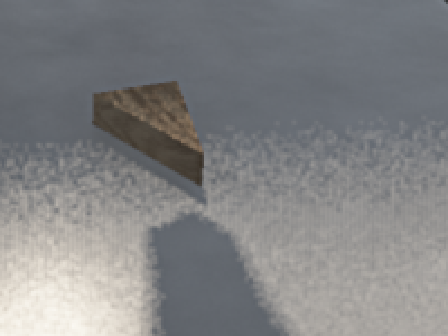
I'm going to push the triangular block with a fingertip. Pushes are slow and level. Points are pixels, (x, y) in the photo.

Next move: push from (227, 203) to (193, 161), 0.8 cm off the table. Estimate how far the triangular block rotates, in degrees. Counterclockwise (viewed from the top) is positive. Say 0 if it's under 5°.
0
